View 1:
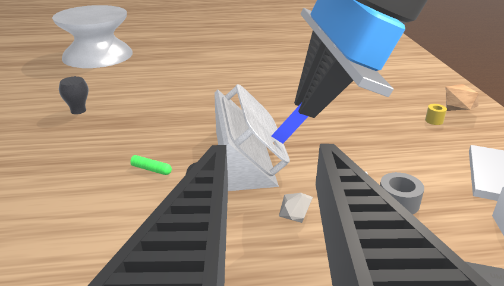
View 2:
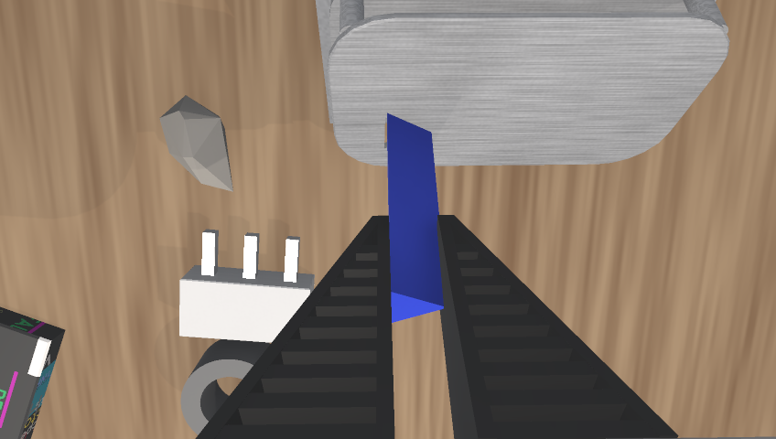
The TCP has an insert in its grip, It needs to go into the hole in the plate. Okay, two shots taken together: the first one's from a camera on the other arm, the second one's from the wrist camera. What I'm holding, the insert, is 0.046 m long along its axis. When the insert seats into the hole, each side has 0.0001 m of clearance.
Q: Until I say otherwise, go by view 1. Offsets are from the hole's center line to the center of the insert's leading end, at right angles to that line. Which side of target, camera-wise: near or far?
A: Near.
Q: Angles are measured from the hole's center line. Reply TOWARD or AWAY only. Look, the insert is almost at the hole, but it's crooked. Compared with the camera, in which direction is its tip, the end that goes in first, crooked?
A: AWAY
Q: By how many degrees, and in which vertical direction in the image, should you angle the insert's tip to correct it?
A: 7° up
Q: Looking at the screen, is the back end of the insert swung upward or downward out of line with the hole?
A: upward
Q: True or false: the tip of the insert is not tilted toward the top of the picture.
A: True
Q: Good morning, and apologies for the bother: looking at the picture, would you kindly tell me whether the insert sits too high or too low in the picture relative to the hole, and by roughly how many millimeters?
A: Too high, by 5 mm
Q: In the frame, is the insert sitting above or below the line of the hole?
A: Above
